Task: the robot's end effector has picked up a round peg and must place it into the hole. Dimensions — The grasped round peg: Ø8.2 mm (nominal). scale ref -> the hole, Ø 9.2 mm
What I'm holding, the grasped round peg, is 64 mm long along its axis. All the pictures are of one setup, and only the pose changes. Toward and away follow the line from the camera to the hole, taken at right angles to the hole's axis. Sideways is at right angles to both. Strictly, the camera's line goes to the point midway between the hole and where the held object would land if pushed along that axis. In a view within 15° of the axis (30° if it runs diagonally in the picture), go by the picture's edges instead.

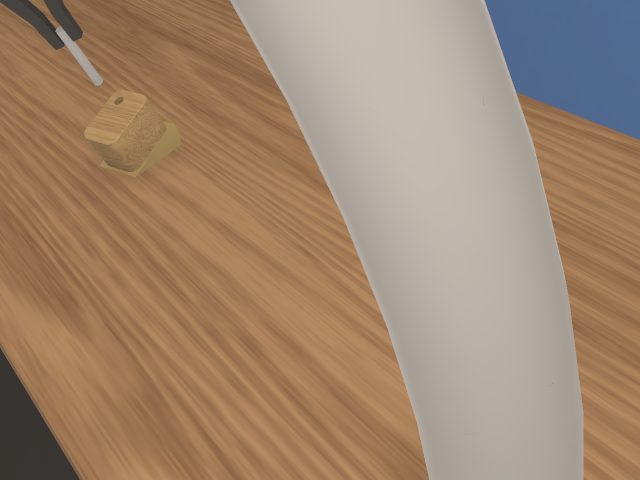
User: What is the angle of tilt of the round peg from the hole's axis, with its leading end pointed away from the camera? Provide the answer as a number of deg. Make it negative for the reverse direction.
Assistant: 0.2
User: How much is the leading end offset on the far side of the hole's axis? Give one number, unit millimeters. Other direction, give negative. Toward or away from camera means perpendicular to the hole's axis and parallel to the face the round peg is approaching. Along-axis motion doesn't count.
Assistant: 23.7
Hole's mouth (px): (118, 100)
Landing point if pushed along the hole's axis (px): (105, 90)

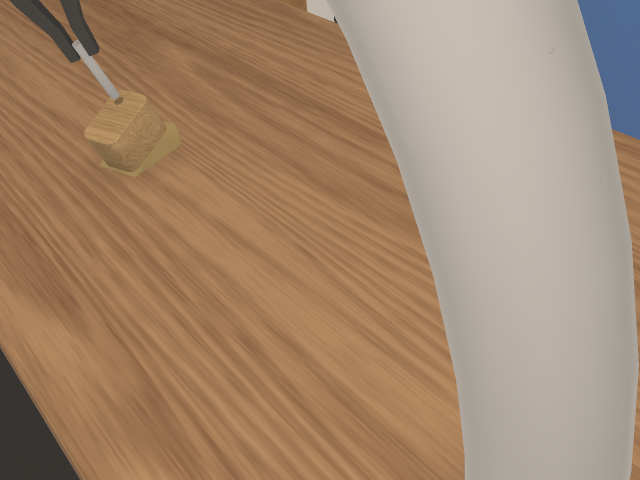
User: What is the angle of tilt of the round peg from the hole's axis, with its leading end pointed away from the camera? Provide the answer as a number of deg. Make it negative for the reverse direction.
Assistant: 0.0
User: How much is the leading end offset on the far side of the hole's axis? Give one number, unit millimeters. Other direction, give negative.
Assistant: 0.0
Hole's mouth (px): (118, 100)
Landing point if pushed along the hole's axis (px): (118, 100)

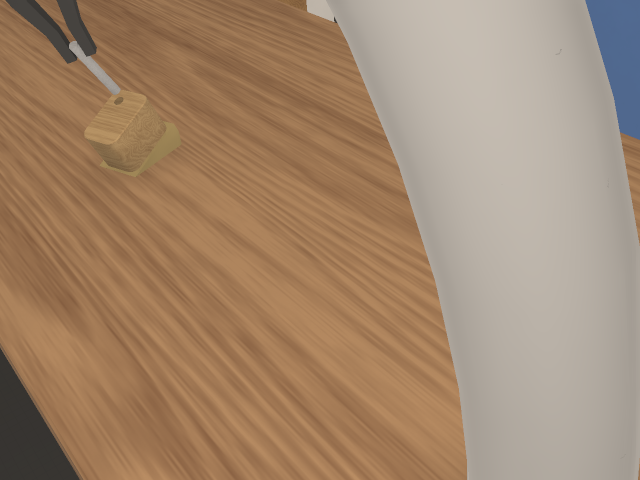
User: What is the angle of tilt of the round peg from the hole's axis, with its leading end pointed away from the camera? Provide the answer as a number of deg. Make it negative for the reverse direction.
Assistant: 4.2
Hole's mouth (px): (118, 100)
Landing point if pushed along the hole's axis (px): (122, 99)

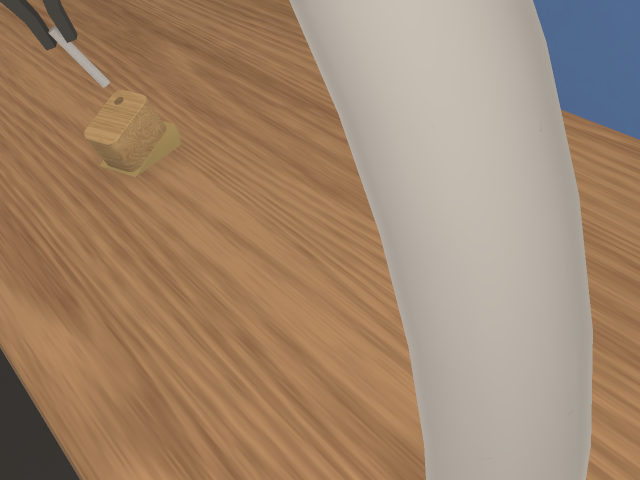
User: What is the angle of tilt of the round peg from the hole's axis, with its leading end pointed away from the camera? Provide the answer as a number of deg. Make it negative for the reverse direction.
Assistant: -16.8
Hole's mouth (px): (118, 100)
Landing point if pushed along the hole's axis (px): (118, 101)

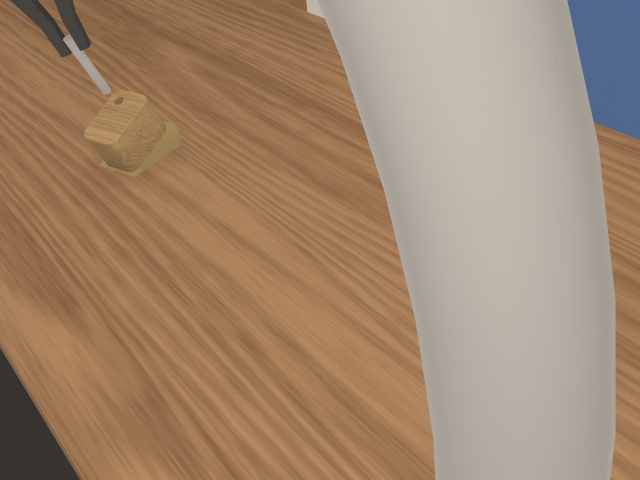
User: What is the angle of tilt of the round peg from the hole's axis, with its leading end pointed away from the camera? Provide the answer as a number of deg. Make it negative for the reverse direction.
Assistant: 0.0
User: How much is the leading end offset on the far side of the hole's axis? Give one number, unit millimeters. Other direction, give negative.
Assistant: 4.8
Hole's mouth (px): (118, 100)
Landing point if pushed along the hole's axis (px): (113, 100)

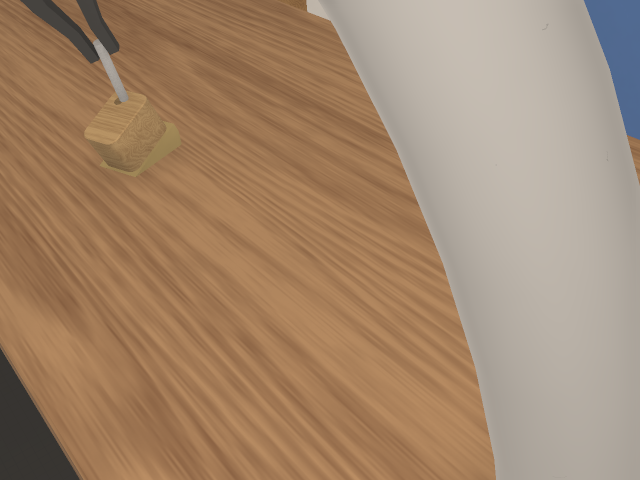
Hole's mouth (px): (118, 100)
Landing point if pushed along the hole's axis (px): (124, 99)

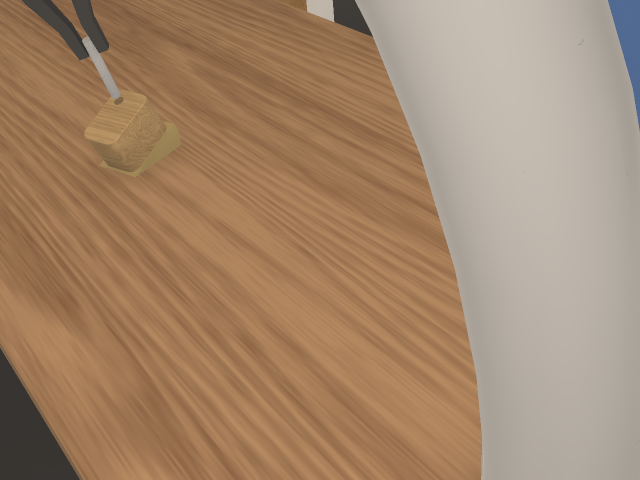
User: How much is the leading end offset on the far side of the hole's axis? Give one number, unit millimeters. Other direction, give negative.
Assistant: -0.9
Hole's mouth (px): (118, 100)
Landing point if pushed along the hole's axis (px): (120, 100)
